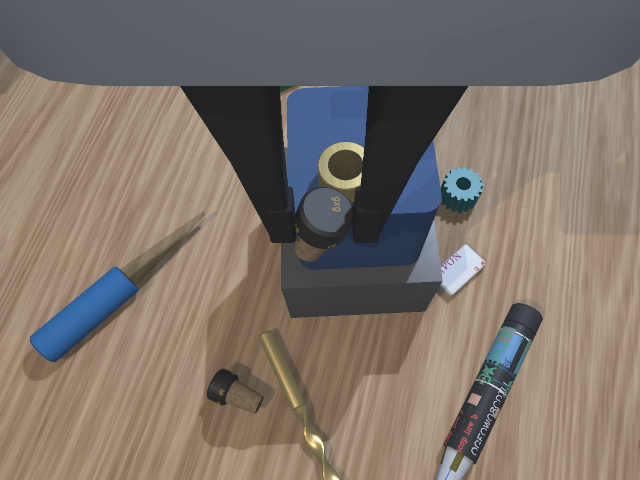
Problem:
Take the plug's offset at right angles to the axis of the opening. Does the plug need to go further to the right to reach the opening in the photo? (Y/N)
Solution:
Y
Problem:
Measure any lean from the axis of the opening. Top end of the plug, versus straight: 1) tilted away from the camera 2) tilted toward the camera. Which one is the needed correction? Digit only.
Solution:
2
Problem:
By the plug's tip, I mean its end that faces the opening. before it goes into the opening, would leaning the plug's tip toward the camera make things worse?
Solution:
yes
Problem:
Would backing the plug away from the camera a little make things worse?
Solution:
No
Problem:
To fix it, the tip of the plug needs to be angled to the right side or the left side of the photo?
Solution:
It needs to be angled to the right side.
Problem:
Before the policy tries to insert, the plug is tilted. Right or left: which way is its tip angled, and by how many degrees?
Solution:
Left, 16 degrees
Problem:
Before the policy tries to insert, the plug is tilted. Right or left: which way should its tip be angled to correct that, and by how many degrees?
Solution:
Right, 16 degrees
